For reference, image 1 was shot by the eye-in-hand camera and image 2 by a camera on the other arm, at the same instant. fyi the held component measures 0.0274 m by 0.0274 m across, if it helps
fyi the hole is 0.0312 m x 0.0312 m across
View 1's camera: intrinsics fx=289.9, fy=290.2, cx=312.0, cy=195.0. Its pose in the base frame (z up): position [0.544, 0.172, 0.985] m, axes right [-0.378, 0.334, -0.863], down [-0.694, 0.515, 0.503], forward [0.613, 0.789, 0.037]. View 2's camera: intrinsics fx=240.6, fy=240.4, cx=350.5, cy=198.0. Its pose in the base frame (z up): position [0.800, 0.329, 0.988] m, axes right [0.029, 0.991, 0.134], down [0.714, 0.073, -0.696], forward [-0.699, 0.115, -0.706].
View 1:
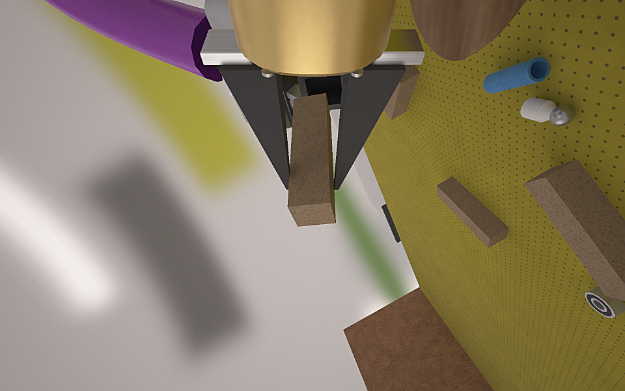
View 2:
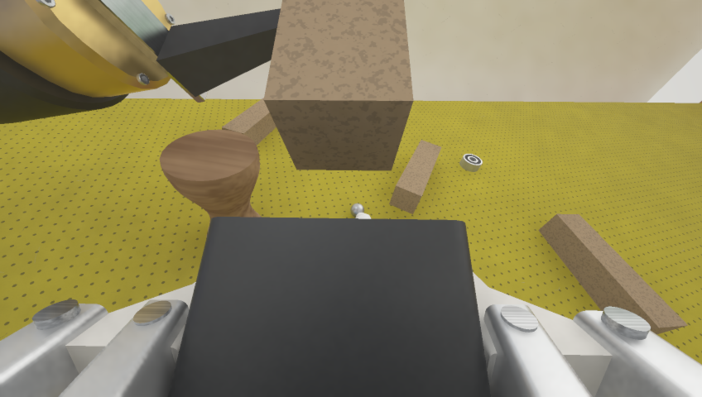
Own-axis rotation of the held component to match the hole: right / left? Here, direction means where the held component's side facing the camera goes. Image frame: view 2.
Left
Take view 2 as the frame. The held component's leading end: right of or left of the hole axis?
Left
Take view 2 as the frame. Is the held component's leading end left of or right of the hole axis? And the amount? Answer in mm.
Left, 1.5 mm
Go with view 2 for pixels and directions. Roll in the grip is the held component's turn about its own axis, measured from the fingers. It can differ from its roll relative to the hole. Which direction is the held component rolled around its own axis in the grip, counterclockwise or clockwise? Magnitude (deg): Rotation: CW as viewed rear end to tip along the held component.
Counterclockwise, 11°
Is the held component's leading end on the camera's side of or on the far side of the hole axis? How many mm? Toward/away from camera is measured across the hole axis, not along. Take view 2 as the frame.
Camera's side, 10.6 mm
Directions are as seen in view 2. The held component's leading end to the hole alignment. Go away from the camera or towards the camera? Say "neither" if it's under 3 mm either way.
Away
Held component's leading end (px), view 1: [312, 108]
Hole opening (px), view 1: [324, 91]
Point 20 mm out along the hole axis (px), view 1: [325, 106]
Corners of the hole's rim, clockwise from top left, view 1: [304, 79], [340, 73], [343, 103], [310, 107]
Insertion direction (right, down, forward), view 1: [0.00, -0.84, 0.55]
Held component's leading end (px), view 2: [341, 143]
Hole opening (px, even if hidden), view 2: [343, 243]
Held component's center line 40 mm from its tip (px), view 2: [345, 27]
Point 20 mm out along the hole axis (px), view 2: [346, 170]
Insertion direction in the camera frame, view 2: [-0.03, 0.93, -0.36]
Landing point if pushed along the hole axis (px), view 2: [337, 233]
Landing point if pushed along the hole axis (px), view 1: [312, 92]
